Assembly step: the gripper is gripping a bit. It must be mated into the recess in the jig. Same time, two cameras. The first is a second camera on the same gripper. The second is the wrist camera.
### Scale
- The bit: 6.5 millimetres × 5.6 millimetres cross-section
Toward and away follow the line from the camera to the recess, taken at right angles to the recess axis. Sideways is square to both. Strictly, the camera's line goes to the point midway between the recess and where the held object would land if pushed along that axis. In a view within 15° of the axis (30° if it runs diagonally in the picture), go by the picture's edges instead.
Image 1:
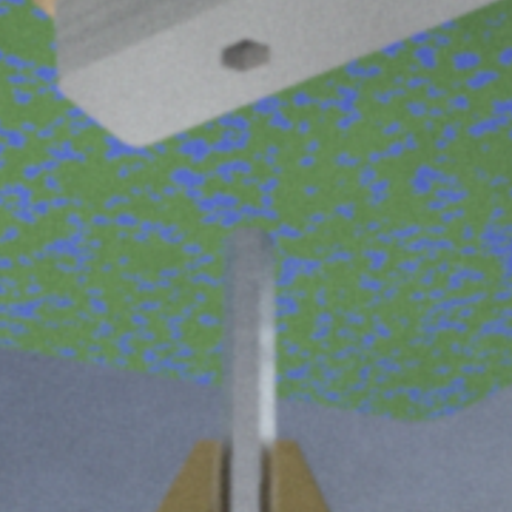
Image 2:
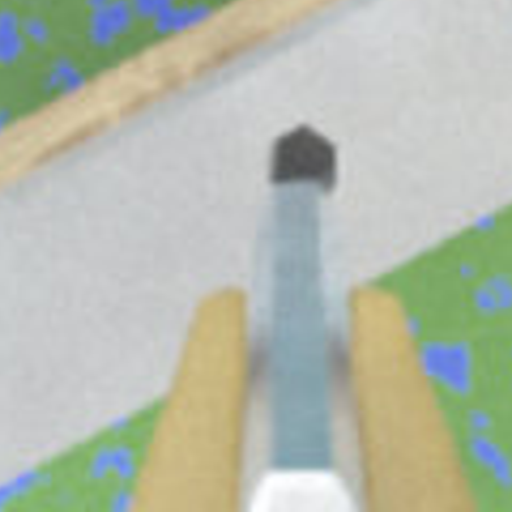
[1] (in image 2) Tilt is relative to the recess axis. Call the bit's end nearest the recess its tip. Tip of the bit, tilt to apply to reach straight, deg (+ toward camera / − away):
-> 3.6°
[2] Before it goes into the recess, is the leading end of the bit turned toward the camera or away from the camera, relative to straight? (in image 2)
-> away
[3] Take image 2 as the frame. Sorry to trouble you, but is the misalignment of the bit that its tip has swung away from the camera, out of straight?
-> Yes
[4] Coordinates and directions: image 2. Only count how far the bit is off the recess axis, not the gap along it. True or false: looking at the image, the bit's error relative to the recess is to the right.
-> True
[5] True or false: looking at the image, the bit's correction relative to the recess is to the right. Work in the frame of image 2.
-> False
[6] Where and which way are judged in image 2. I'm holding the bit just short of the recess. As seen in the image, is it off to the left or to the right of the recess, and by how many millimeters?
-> To the right, 1 mm
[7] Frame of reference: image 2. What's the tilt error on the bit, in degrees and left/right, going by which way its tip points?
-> 5.4° left
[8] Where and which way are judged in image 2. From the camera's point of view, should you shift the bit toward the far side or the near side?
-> The far side
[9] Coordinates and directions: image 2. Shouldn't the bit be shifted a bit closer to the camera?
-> No
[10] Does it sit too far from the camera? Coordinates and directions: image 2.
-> No.
